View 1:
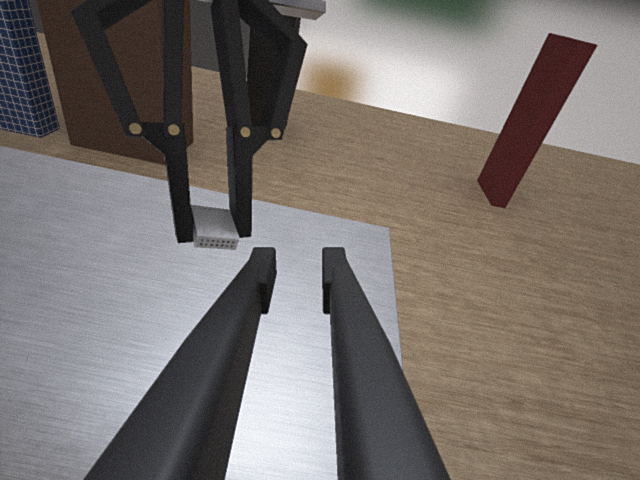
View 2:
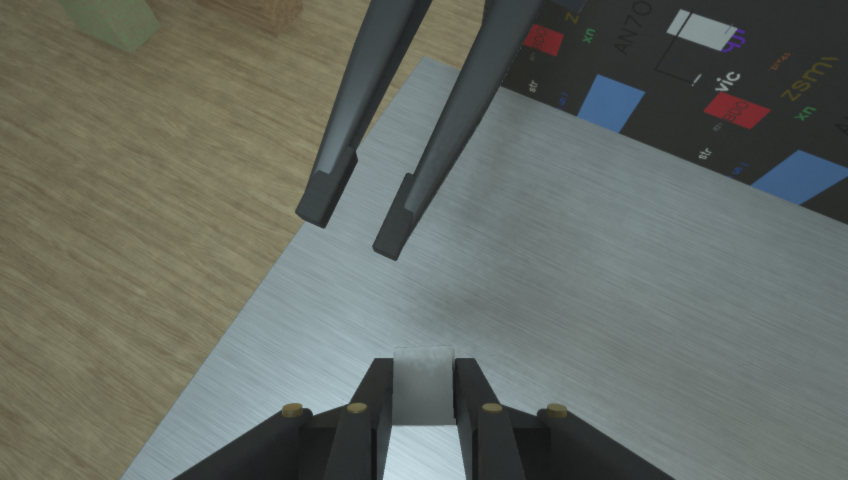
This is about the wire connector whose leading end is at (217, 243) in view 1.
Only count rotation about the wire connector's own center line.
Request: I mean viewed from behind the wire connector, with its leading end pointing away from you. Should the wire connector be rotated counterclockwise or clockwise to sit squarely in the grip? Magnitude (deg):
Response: 12.4° clockwise
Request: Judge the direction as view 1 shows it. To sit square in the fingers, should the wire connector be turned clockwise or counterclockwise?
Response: Counterclockwise
